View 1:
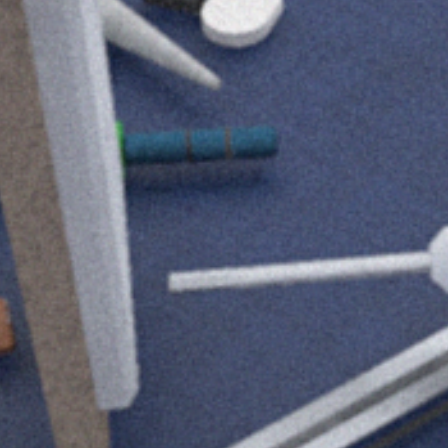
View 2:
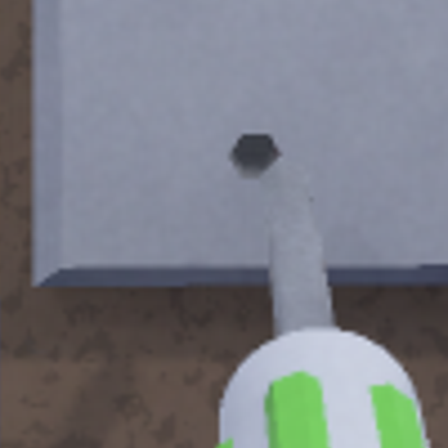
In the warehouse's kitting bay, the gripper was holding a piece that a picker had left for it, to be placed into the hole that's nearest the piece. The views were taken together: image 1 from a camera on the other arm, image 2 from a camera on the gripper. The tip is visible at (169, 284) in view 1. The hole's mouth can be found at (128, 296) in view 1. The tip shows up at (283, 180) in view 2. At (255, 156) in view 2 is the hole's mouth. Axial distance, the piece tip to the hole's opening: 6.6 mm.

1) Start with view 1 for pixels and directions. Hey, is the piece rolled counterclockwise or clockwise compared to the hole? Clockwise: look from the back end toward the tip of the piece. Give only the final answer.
Clockwise

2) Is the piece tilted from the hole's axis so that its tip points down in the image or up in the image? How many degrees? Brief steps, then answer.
Tip at (169, 284)
30 mm back along its center line: (358, 268)
If it were straight, that would be at (357, 264)
The difference has a component of 3.9 px down in the image
At about 6.38 px/mm, that's 3.9 / 6.38 = 0.6 mm
Its back end leans asin(0.6 / 30) = 1° that way, so its tip points up in the image
Answer: Up, 1°

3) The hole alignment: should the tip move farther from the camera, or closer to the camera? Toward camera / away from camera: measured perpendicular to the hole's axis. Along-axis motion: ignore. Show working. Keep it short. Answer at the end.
View 1: tip at (169, 284), hole at (128, 296)
View 2: tip at (283, 180), hole at (255, 156)
Let g be the gap along the axis, d the offset away from view 1's camera, and s the offset downward in view 1
s ≈ -1.2 mm
In view 1 it looks 6.6 mm out along the axis: 1.0 g + 0.04 d = 6.6
In view 2 it looks 1.9 mm out along the axis: 0.27 g + 0.81 d + 0.52 s = 1.9
Solving: g = 6.6 mm, d = 0.9 mm
Answer: Closer
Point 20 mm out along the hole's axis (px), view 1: (254, 283)
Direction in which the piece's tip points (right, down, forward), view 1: [-1.00, 0.09, 0.01]
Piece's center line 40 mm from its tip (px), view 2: (315, 397)
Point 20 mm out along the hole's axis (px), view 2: (271, 244)
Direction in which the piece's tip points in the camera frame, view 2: [-0.02, -0.17, 0.98]
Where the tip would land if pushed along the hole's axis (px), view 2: (278, 154)
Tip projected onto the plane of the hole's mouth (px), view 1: (128, 289)

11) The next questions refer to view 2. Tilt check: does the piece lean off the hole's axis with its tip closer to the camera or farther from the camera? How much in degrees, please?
0°
